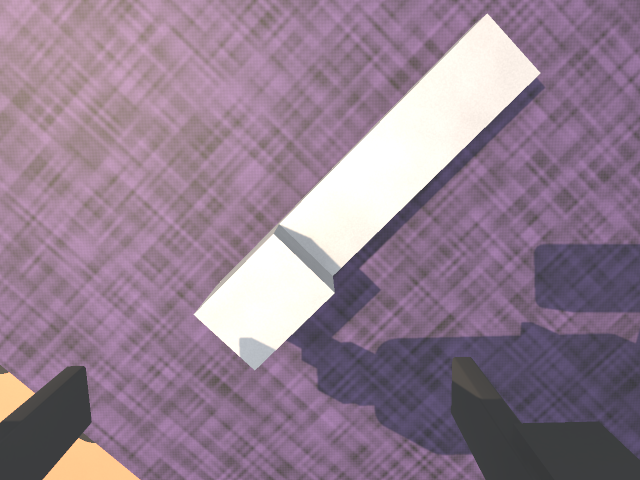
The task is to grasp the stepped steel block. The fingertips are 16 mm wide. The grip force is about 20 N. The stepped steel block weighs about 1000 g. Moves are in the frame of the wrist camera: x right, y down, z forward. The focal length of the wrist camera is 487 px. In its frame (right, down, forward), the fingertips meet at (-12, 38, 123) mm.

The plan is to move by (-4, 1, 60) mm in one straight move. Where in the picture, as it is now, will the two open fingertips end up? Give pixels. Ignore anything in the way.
(156, 344) and (397, 338)

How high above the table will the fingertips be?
48 mm

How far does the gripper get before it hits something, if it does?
All the way

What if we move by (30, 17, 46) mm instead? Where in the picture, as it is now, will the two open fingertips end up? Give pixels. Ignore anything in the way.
(239, 399) and (502, 393)

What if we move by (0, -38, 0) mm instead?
(91, 243) and (450, 235)

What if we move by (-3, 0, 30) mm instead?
(125, 362) and (413, 355)

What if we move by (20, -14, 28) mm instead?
(198, 318) and (490, 311)

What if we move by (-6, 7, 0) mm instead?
(68, 419) and (427, 410)

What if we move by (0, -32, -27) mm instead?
(28, 272) and (486, 261)
